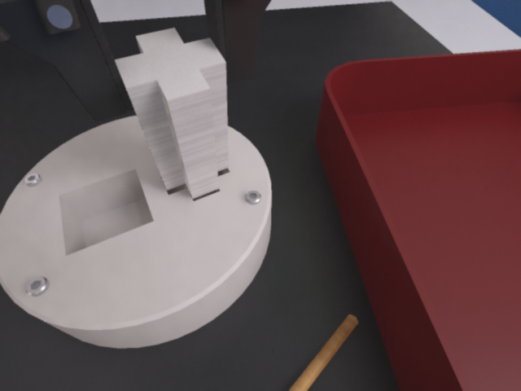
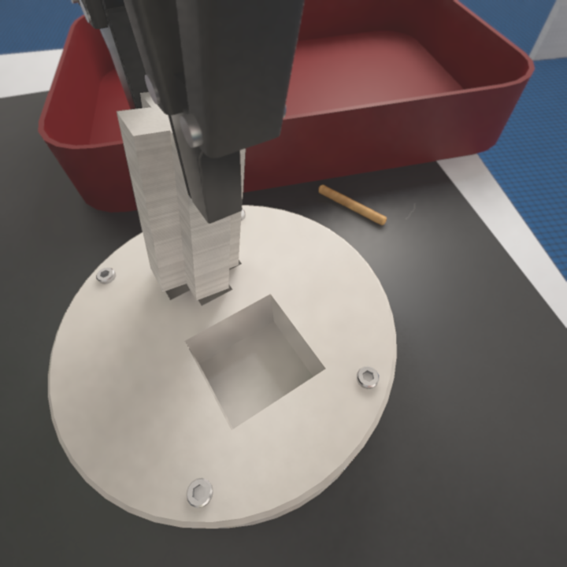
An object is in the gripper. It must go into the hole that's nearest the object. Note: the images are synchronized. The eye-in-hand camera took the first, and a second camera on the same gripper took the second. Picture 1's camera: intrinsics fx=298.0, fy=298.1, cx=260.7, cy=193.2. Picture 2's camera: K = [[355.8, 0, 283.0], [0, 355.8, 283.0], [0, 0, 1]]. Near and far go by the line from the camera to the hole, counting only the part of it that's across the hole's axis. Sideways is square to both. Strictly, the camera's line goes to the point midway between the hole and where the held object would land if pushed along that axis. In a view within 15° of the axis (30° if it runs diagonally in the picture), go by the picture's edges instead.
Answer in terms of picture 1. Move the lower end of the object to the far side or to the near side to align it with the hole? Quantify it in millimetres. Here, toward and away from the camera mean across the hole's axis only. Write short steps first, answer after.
Picture 1: lower end at [193, 168], hole at [195, 174]
Picture 2: lower end at [195, 266], hole at [200, 270]
Let g be the gap along the axis, d the offset away from picture 1's camera, and s the offset to the right in picture 1
s ≈ -0.1 mm
In picture 1 it looks 2.9 mm out along the axis: 0.7 g + 0.71 d = 2.9
In picture 2 it looks -1.0 mm across the axis (right is positive): -1.0 d + 0.01 s = -1.0
Solving: g = 3.1 mm, d = 1.0 mm
=> near side, 1.0 mm
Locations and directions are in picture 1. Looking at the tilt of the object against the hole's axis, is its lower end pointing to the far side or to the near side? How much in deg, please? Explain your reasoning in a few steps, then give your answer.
Lower end at [193, 168]
50 mm back along its center line: [174, 77]
If it were straight, that would be at [164, 59]
The difference has a component of 15.8 px to the near side
At about 1.58 px/mm, that's 15.8 / 1.58 = 10.0 mm
Its rear end leans asin(10.0 / 50) = 12° that way, so its lower end points to the far side
=> far side, 12°
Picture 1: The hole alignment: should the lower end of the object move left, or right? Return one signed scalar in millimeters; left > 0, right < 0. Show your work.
Lower end at [193, 168], hole at [195, 174]
Gap along the axis ≈ 3.1 mm
Pushed straight in, it lands at [194, 172]
Its miss has a component of 0.3 px left
Scale that way ≈ 2.22 px/mm
Offset = 0.3 / 2.22 = 0.1 mm
=> -0.1
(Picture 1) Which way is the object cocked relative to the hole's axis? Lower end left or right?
left
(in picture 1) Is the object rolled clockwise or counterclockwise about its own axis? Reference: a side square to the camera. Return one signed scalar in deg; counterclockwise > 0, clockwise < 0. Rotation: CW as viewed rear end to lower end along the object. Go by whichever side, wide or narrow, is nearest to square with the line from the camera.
11
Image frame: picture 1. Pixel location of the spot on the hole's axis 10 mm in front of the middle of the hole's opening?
[191, 158]
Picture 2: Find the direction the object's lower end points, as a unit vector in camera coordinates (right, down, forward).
[-0.14, 0.64, 0.75]
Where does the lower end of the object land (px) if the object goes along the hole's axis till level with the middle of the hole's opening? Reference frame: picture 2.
[197, 271]
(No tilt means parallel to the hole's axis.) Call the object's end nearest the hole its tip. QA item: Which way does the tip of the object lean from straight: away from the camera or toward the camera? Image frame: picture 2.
The tip leans 2° toward the camera.
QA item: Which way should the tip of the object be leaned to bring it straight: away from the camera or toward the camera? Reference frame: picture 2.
The tip should be leaned 2° away from the camera.
